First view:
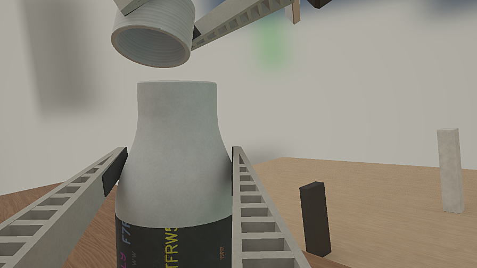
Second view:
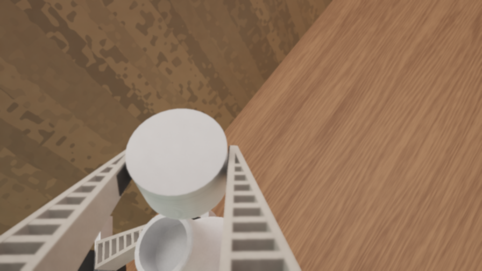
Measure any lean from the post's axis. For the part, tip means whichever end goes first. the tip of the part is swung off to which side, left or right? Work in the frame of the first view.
left
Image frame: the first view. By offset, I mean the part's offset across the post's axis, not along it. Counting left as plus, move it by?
-11.3 mm
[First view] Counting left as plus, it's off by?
11.3 mm
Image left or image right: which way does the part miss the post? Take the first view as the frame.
Image left
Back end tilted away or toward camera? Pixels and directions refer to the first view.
away
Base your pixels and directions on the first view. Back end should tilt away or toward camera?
toward
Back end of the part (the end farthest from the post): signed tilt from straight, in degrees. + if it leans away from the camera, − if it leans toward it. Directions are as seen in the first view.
23°
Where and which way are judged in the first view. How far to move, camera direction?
29.7 mm toward the camera.
